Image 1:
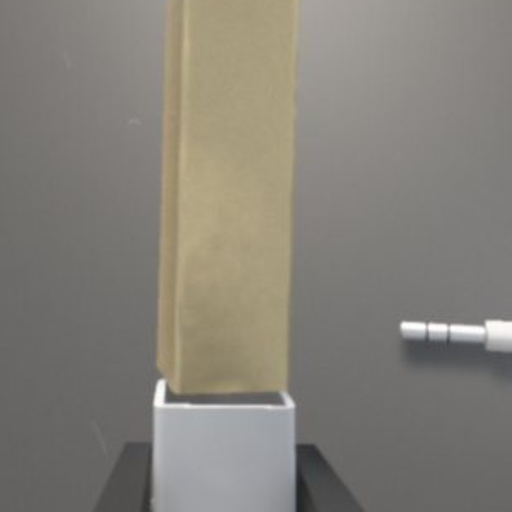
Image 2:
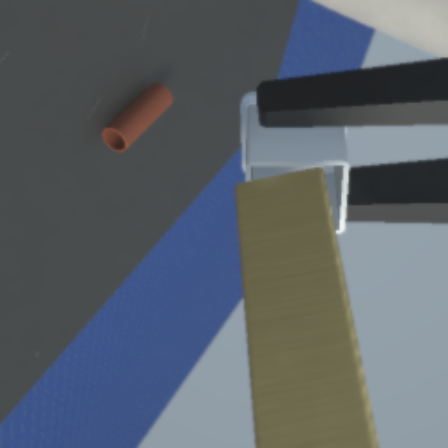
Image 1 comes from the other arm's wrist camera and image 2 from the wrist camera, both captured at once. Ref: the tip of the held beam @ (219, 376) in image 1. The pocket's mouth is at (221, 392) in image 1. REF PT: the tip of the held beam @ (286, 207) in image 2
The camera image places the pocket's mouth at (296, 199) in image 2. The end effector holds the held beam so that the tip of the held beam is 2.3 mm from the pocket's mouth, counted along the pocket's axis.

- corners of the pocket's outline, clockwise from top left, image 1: (165, 380), (274, 382), (287, 406), (162, 404)
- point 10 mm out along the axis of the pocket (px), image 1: (222, 334)
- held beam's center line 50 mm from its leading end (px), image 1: (227, 96)
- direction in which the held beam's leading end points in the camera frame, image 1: [-0.03, 1.00, 0.00]
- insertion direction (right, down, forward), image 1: [-0.01, 1.00, -0.08]
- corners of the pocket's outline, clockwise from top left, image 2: (251, 166), (343, 165), (339, 229), (252, 230)
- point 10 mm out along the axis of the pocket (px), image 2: (298, 230)
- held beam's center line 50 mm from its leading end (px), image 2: (312, 393)
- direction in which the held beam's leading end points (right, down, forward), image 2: [-0.11, -0.64, 0.76]
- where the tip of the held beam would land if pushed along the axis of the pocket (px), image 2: (285, 200)
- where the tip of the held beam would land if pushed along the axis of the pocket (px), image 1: (219, 389)
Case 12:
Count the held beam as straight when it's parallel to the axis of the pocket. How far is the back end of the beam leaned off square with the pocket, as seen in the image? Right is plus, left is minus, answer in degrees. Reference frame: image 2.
4°
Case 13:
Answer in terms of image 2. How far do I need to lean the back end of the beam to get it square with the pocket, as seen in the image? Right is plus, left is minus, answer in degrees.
-4°
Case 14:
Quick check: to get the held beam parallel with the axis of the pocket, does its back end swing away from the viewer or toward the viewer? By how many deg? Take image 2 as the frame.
away, 1°
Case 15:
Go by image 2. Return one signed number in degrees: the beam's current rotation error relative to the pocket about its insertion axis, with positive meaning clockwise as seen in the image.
-11
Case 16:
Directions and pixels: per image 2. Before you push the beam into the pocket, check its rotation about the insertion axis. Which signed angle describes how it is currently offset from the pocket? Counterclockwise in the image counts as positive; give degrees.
+11°
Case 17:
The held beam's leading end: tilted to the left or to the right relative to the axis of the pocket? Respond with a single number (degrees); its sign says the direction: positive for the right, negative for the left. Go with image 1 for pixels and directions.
-1
